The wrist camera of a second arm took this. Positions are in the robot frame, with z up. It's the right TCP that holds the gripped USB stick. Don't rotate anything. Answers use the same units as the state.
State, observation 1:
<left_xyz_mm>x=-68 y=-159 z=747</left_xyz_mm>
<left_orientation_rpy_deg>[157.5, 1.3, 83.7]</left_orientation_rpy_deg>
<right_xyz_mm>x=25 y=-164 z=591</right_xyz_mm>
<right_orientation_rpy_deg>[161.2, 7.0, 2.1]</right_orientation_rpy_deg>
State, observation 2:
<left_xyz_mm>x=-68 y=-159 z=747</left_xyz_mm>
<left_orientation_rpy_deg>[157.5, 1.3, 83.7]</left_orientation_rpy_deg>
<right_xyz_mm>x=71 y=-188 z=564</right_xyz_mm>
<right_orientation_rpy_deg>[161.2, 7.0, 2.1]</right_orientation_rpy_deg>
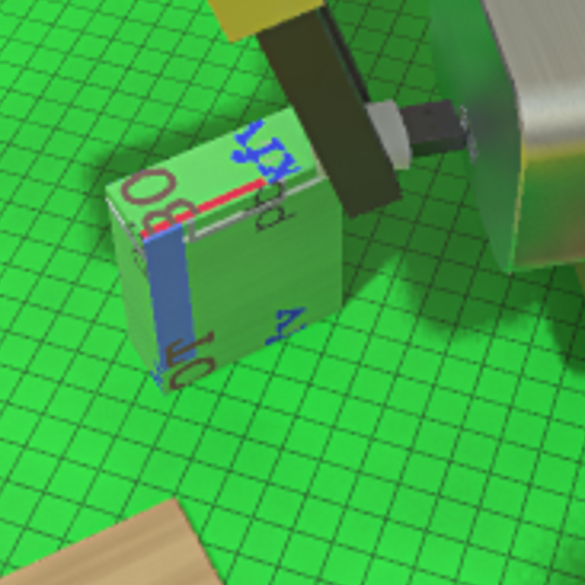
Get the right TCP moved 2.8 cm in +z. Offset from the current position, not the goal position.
x=0 y=0 z=28
